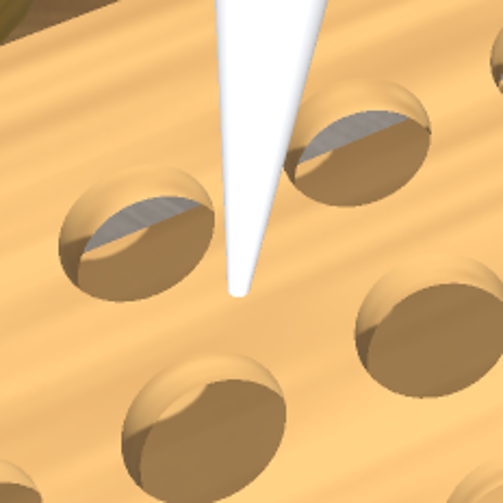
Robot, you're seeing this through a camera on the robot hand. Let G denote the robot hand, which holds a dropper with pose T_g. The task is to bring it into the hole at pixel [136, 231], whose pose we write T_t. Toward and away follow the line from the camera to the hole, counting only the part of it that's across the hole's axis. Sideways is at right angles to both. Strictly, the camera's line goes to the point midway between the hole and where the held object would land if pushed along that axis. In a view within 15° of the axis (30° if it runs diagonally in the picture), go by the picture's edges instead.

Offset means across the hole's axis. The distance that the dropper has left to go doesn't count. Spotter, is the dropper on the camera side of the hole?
Yes

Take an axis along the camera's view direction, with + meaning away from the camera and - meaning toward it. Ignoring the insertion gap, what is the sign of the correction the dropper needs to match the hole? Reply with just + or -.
+

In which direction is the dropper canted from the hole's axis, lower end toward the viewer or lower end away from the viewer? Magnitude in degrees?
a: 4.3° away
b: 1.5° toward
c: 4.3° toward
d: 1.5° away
c

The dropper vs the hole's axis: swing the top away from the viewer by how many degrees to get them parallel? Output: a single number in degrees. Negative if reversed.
-4.3
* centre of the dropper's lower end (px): [238, 288]
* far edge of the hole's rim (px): [106, 176]
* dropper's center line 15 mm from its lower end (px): [254, 144]
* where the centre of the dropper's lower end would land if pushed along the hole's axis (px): [242, 296]
